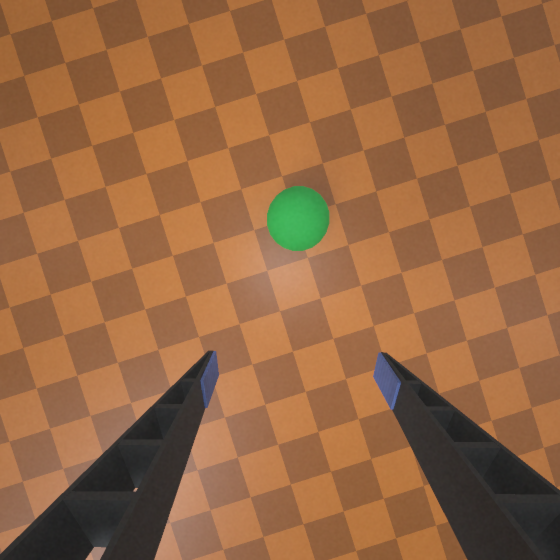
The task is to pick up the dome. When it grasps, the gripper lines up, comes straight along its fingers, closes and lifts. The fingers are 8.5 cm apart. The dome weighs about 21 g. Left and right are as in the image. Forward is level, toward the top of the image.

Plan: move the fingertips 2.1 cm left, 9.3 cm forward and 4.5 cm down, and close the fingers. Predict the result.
A finger hits the dome on the way in.

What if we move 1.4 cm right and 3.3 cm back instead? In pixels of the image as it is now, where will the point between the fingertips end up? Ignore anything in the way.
(322, 423)

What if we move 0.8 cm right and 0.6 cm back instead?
(311, 374)

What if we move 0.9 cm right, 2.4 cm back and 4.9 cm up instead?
(338, 510)

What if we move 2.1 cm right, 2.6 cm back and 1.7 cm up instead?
(346, 435)
